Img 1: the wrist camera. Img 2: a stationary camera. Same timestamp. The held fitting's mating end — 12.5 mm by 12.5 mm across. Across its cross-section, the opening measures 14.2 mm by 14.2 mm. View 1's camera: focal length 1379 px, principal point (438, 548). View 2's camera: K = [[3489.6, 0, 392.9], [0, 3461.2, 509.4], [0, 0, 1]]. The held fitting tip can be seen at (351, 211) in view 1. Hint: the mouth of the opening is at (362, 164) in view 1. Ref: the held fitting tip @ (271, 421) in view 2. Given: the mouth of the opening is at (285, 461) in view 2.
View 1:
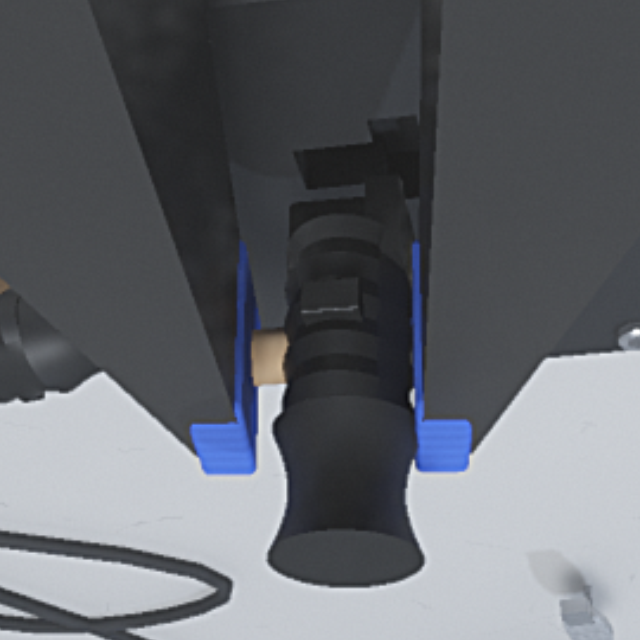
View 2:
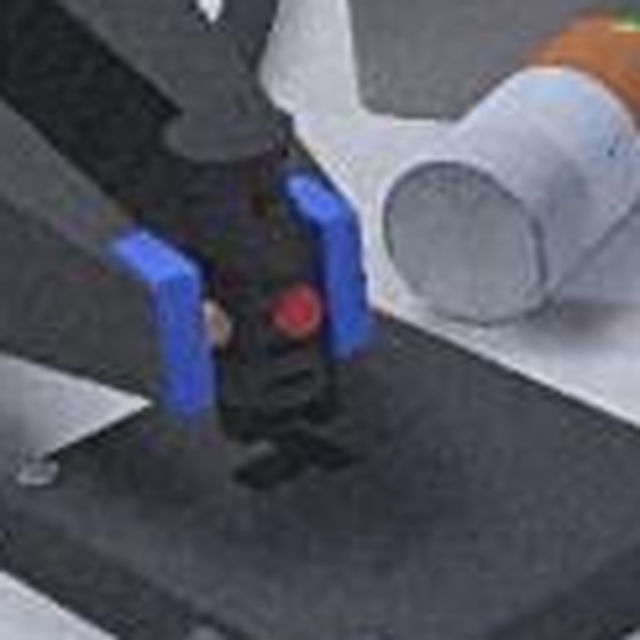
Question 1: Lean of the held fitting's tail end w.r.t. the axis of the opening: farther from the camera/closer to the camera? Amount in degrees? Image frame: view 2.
closer, 1 degree
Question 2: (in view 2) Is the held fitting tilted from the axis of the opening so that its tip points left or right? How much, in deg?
right, 1 degree
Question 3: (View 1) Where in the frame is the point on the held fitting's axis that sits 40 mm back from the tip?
(346, 556)
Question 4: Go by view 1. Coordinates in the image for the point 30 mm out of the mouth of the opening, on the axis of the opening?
(363, 407)
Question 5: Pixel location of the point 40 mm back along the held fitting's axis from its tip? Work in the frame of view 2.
(230, 133)
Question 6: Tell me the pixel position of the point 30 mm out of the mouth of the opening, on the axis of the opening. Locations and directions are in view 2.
(258, 249)
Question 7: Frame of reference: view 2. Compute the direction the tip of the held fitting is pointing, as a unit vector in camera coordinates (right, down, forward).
[0.10, 0.84, 0.53]
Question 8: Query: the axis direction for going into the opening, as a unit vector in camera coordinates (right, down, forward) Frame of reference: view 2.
[0.09, 0.85, 0.52]
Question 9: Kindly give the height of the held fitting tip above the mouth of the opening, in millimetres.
6.3 mm
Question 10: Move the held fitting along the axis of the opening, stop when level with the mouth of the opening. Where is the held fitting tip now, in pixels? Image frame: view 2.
(276, 464)
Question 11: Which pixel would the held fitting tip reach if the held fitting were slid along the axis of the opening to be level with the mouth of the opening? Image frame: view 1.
(351, 163)
